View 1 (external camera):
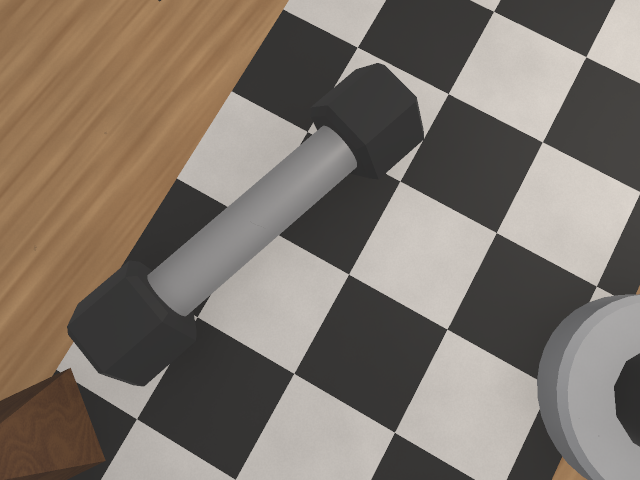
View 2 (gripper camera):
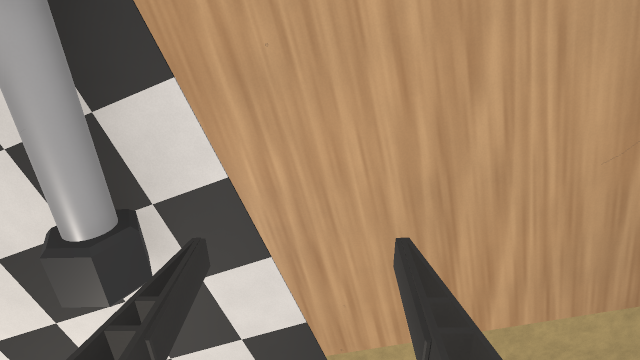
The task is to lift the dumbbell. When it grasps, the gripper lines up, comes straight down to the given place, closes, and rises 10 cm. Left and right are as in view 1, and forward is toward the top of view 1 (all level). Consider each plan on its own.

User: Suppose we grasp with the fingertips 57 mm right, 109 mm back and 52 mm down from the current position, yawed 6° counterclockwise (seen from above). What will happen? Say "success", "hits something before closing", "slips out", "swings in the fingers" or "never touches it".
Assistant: success

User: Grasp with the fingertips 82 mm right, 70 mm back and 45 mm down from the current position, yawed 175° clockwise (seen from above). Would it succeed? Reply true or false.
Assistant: false

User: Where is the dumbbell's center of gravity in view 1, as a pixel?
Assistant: [255, 219]

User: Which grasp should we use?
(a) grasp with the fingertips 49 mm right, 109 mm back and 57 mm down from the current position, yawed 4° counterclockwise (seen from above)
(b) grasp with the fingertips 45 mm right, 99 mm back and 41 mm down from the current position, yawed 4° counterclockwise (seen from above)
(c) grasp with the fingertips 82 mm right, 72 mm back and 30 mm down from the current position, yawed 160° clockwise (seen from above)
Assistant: (a)

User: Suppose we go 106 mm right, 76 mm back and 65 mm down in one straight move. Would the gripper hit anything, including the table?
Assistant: Yes.

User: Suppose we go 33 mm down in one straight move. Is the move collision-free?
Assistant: Yes.

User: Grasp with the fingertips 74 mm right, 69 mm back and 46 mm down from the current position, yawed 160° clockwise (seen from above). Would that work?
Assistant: No

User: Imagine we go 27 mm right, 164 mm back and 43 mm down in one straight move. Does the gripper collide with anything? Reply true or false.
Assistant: true

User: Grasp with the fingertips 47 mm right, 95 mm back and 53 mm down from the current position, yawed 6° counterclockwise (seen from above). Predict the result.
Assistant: It's held firmly, and lifts cleanly.

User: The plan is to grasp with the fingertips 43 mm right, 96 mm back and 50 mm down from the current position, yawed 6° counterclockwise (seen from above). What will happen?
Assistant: It's held firmly, and lifts cleanly.
